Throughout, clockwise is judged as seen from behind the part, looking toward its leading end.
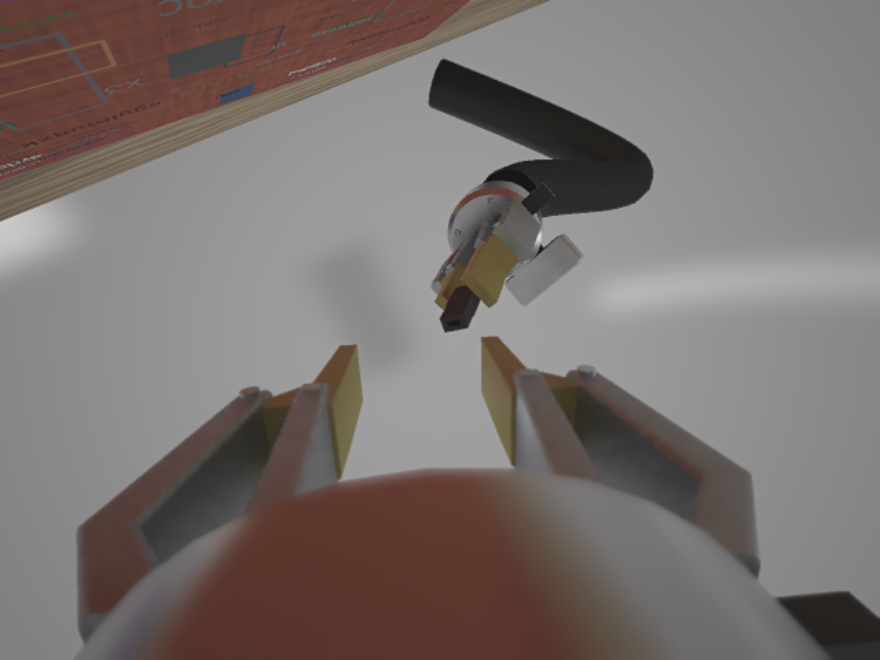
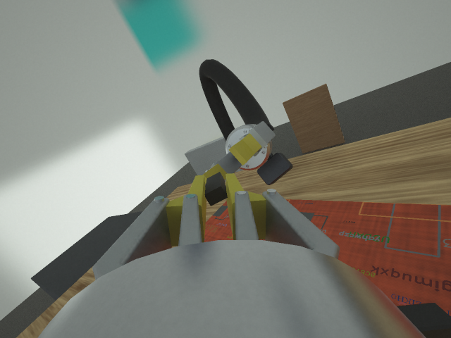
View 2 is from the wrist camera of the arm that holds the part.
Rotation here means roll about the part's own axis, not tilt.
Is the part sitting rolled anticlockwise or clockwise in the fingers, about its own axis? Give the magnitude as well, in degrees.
anticlockwise, 25°
